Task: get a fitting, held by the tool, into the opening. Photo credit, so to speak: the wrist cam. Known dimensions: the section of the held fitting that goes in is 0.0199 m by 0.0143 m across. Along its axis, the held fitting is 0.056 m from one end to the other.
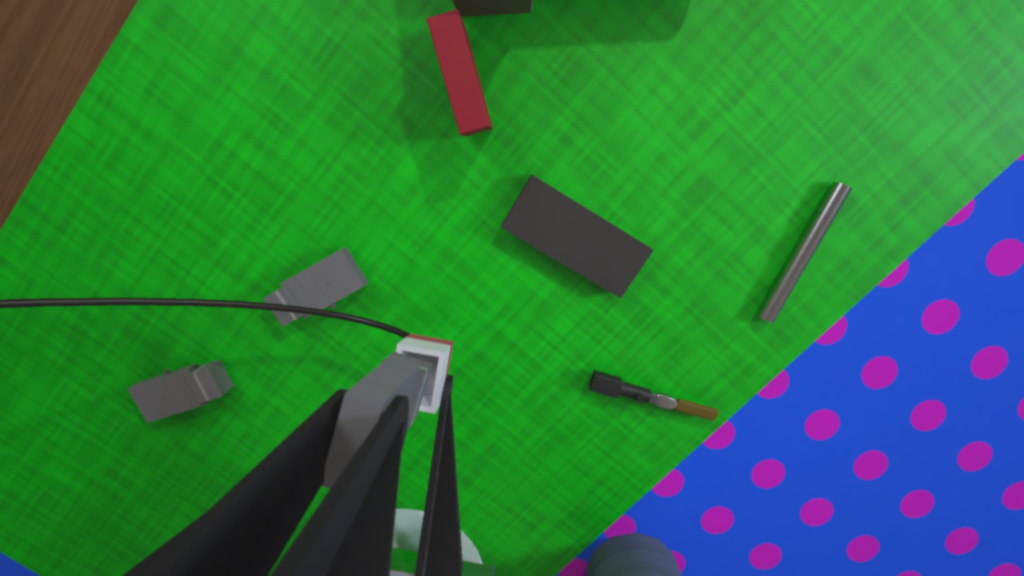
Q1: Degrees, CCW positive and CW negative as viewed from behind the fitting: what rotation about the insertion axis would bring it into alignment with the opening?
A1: 7.0°
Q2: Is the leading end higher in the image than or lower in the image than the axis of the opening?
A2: Higher
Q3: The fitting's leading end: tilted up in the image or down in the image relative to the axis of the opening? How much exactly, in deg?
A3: 0.6° up
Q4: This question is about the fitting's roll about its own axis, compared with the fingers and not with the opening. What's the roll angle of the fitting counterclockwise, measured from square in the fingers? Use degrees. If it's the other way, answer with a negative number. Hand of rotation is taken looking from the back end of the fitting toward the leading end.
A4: -11.1
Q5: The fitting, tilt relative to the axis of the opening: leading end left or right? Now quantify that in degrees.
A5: 1.3° right
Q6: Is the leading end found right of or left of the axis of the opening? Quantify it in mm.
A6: 0.1 mm left
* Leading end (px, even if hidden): (406, 383)
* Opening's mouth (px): (416, 378)
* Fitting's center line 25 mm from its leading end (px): (386, 405)
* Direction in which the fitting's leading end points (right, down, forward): [0.05, -0.10, 0.99]
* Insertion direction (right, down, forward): [0.03, -0.09, 1.00]
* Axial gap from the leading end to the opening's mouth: 16.9 mm
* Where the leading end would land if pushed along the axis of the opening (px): (416, 371)
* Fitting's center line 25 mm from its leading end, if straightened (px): (388, 404)
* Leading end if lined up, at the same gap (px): (406, 391)
